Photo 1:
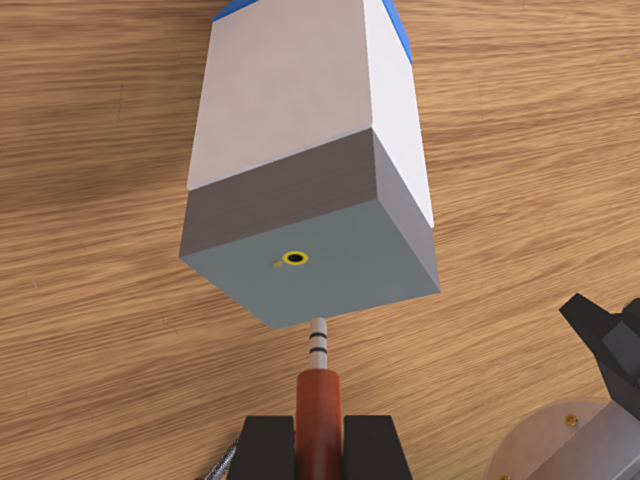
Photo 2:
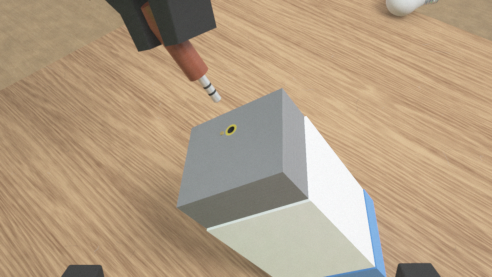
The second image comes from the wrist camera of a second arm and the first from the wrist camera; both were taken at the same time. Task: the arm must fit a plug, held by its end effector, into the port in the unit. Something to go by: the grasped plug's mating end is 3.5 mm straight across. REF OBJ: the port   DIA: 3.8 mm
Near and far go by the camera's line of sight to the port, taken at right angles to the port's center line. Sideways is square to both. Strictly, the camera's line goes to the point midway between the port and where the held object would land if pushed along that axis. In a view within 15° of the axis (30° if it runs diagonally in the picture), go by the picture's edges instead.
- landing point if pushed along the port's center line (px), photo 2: (241, 125)
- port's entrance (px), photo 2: (230, 129)
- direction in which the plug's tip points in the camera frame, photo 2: [0.49, 0.68, 0.55]
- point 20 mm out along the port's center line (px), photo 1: (293, 337)

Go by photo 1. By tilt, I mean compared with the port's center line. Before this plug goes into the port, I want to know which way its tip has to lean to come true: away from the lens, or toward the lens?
Toward the lens

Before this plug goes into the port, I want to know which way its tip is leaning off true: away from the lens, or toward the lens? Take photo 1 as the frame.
Away from the lens
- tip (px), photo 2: (217, 100)

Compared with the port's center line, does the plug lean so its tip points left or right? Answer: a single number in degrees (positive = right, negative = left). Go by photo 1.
0
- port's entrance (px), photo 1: (295, 258)
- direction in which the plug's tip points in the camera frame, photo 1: [0.00, -0.74, 0.67]
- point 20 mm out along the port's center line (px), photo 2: (202, 101)
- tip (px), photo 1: (317, 319)
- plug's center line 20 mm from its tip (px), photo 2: (189, 61)
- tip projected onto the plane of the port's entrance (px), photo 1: (317, 252)

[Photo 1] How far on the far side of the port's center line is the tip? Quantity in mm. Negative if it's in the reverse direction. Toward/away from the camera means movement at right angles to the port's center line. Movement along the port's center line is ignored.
-3

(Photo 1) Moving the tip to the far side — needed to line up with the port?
yes
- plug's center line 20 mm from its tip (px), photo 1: (318, 407)

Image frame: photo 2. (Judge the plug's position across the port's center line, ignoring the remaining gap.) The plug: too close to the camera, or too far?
Too close

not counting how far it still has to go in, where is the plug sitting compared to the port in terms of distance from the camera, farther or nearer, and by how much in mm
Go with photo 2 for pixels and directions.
nearer, 3 mm
